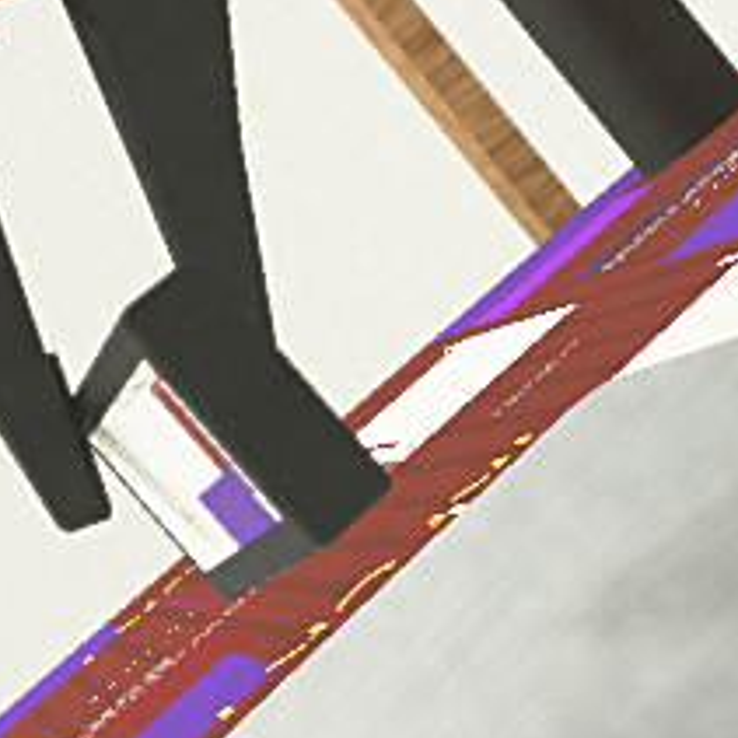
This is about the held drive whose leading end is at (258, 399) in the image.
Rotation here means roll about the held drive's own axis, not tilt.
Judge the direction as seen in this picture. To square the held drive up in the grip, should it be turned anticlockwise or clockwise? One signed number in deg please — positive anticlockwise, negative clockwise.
-22
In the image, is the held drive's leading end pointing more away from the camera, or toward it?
Toward
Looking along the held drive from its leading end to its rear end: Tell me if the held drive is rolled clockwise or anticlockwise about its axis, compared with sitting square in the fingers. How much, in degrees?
Anticlockwise, 22 deg
